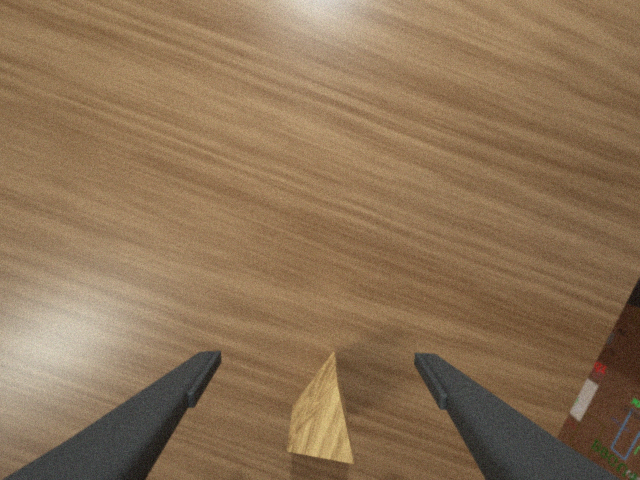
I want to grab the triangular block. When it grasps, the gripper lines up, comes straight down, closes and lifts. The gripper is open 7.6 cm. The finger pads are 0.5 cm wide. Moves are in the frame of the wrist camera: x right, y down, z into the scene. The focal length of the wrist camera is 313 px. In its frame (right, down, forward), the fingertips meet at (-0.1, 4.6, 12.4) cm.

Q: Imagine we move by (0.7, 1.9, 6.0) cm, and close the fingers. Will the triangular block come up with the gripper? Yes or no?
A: No

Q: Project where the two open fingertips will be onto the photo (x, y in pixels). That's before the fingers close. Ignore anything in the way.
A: (265, 350) and (394, 351)

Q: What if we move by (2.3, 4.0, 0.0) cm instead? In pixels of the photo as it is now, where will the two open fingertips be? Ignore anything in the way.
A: (280, 457) and (473, 459)

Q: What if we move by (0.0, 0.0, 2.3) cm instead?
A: (236, 338) and (399, 339)

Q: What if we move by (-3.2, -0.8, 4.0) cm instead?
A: (185, 312) and (330, 314)

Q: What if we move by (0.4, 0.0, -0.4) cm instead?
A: (227, 360) and (426, 362)
